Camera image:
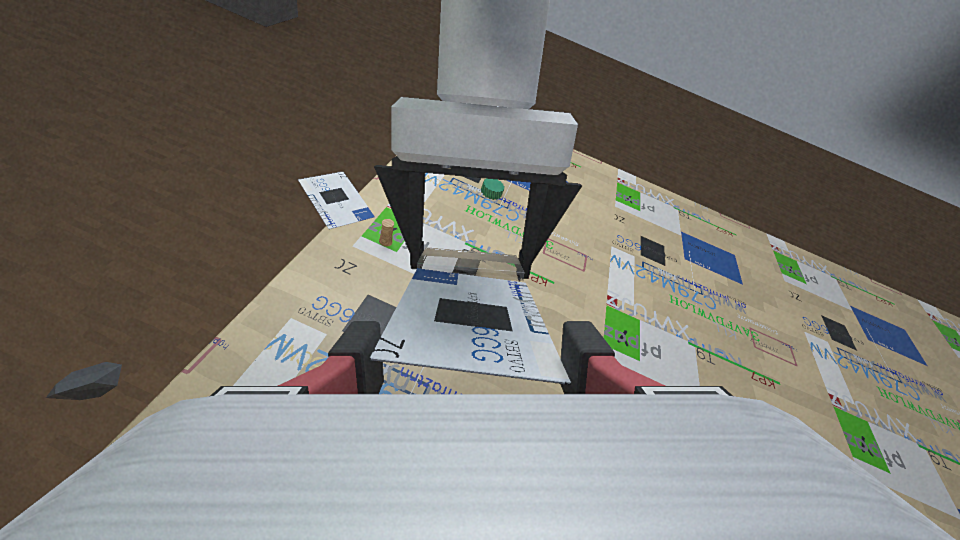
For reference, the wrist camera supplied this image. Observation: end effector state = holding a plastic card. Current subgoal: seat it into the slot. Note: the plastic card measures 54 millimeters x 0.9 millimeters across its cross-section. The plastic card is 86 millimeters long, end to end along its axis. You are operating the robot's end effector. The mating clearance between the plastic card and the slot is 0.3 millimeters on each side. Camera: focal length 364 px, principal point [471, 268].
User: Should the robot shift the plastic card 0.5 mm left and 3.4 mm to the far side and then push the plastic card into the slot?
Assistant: Not yet. Turn the plastic card 3 deg counterclockwise, as seen from its back end. Then make that move, and push it straight in.
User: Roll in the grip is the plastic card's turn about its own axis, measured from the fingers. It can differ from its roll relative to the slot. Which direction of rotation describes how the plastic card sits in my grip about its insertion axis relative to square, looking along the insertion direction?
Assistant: Clockwise
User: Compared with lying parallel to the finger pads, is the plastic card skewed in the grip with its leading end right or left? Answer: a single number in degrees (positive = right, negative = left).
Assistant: 0
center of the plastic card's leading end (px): [471, 276]
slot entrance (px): [470, 272]
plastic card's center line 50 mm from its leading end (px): [471, 317]
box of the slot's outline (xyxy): [421, 266, 519, 277]
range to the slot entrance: 19.8 cm
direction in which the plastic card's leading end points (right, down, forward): [0.00, -0.28, 0.96]
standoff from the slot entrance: 18.1 mm
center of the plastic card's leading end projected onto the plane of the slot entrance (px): [471, 266]
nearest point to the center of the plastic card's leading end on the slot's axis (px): [470, 282]
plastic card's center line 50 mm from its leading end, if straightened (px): [471, 317]
